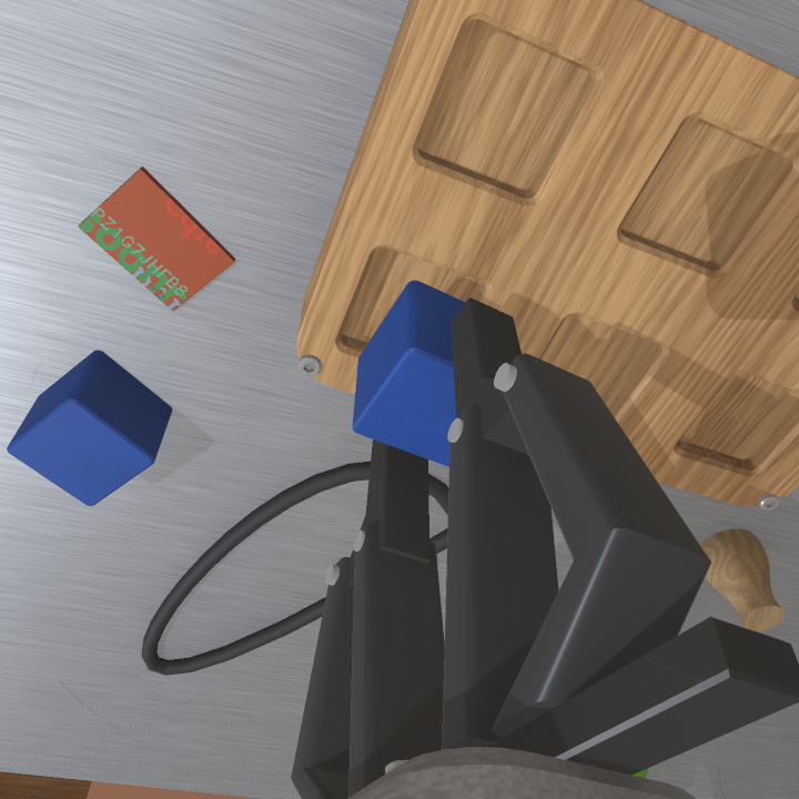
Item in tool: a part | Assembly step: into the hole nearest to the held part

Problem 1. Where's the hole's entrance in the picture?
(412, 317)
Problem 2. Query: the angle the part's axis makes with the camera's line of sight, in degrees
40°
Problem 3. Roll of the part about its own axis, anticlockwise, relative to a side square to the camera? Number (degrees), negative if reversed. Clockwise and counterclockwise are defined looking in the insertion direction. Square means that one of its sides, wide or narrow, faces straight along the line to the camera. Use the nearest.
-31
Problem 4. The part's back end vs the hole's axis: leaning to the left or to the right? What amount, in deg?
Left, 4°
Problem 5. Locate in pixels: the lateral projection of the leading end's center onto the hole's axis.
(414, 337)
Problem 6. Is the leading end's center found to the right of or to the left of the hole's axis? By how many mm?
Right, 4.7 mm
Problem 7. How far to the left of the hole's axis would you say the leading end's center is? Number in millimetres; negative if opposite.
-4.7
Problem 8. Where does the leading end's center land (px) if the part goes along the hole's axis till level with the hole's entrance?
(431, 322)
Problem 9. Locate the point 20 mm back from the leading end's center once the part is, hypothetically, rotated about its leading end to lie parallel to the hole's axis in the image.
(441, 390)
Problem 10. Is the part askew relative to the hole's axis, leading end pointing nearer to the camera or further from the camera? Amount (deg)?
Nearer, 8°
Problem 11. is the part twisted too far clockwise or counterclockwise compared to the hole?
clockwise
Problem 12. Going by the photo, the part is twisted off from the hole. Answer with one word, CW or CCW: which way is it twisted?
CW
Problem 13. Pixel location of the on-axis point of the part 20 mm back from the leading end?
(436, 400)
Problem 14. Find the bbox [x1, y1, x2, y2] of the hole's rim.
[338, 247, 490, 378]
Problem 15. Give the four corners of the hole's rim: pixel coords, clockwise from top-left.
(378, 247), (490, 286), (442, 378), (338, 346)
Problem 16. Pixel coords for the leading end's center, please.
(434, 343)
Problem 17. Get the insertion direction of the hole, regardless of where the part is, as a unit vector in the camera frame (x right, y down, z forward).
[-0.04, -0.60, 0.80]
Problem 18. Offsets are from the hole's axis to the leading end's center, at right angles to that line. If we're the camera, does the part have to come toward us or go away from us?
toward us
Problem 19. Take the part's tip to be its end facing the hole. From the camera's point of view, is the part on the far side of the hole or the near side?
The far side
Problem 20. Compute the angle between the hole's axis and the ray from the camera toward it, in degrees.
30°
